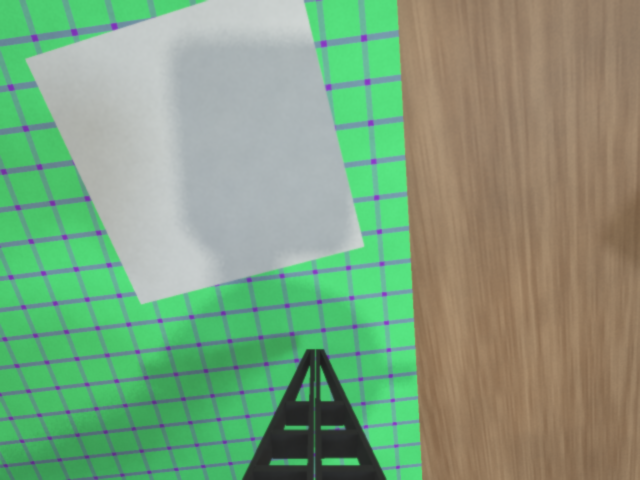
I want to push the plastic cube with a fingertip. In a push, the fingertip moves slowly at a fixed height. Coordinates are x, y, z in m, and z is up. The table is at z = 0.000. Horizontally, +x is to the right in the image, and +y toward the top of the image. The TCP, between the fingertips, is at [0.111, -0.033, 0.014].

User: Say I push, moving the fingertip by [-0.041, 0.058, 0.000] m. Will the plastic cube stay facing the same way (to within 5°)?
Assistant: No.

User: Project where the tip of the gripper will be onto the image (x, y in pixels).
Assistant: [184, 196]

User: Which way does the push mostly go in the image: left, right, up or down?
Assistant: up

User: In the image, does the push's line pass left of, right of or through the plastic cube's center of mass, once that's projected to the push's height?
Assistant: Left of it

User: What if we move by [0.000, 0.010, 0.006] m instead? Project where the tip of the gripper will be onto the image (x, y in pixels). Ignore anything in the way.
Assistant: [315, 341]

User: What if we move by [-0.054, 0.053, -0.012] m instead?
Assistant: [159, 205]
